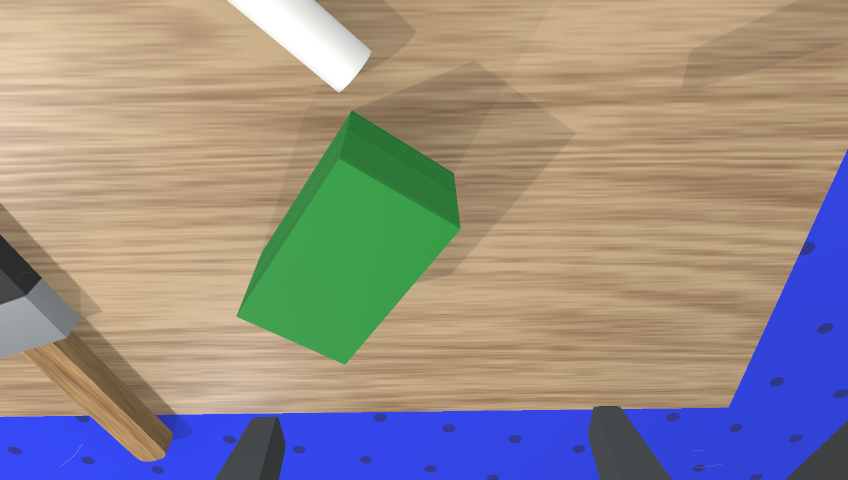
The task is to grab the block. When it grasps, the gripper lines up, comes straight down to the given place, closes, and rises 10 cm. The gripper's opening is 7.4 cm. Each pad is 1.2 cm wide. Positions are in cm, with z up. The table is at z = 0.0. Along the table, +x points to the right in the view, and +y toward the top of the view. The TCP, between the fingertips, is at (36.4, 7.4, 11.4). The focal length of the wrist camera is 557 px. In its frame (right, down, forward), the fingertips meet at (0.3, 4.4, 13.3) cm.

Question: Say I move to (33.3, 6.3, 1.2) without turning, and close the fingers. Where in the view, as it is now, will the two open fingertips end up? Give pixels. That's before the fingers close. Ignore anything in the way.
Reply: (259, 235) and (444, 228)

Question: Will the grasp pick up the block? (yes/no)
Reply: yes

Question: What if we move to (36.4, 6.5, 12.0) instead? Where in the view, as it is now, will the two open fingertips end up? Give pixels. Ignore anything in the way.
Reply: (281, 476) and (591, 467)

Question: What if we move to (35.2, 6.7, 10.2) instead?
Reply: (246, 411) and (527, 402)
